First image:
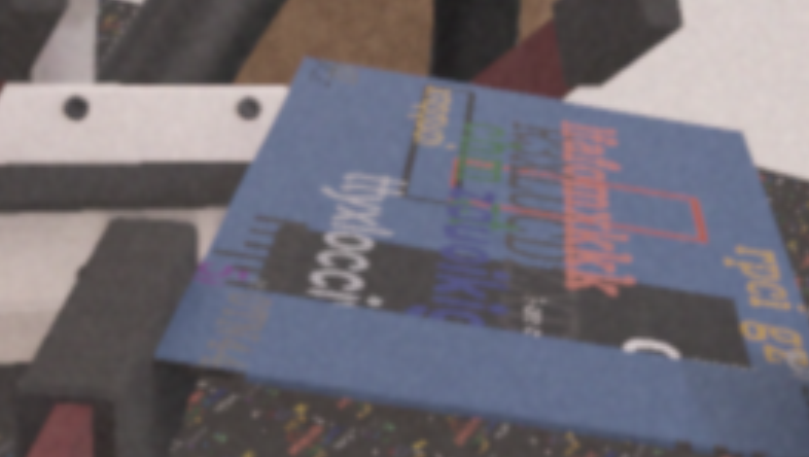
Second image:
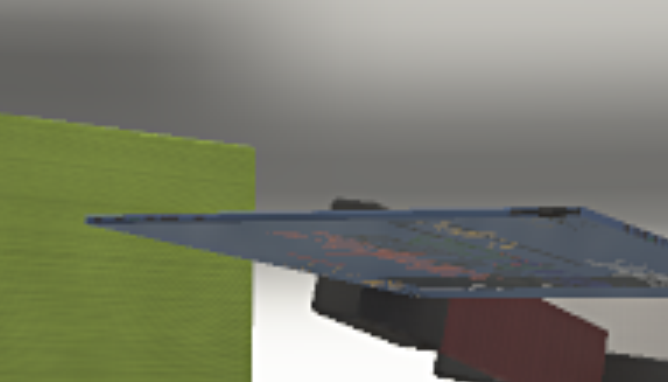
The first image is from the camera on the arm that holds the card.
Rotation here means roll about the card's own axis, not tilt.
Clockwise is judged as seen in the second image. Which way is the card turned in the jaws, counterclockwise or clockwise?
counterclockwise
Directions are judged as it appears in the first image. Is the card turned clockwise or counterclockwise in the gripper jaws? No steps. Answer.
clockwise
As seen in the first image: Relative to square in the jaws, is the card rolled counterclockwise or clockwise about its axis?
clockwise
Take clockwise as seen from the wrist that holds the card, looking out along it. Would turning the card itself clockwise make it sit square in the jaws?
no
